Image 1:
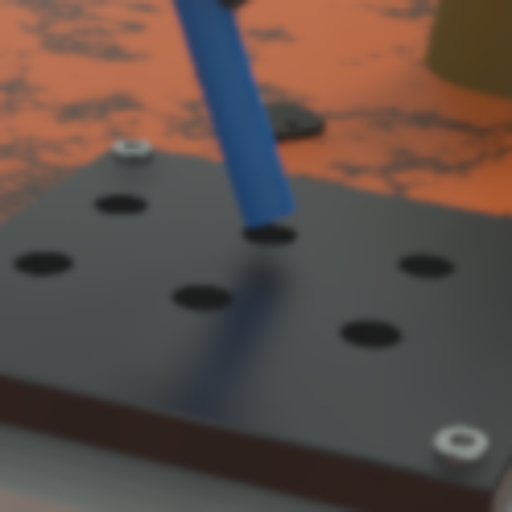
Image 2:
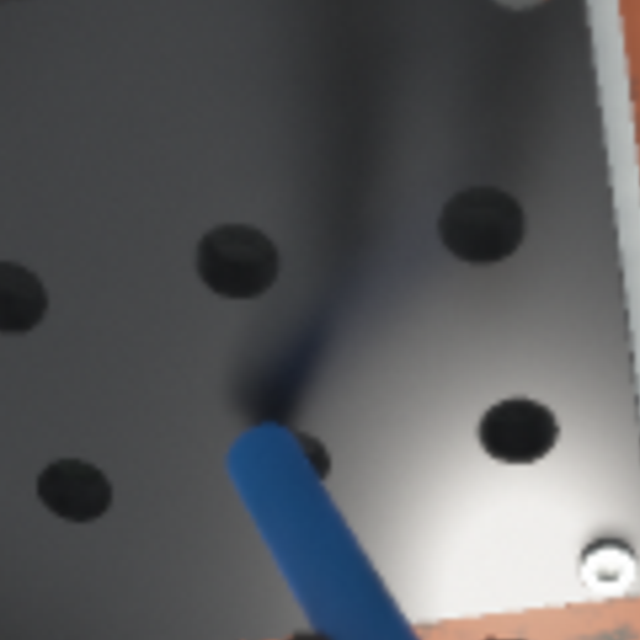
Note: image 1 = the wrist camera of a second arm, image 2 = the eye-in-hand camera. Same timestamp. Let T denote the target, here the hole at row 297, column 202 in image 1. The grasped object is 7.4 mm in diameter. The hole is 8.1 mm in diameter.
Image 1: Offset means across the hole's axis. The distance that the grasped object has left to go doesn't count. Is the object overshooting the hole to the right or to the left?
right
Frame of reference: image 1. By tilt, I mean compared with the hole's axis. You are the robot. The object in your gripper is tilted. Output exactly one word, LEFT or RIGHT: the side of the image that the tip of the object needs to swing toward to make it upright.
LEFT
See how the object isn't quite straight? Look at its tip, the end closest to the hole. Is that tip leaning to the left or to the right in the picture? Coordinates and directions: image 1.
Right
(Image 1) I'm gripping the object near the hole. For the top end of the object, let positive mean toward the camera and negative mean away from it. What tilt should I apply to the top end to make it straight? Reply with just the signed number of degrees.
12.8
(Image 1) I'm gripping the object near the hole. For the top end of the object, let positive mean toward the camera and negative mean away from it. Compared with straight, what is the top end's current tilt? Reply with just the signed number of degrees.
-12.8
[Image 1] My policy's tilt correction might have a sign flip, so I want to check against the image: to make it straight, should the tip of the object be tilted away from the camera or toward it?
The tip should be tilted away from the camera.
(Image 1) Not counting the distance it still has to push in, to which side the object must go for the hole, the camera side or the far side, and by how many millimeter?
To the camera side, 17.3 mm.
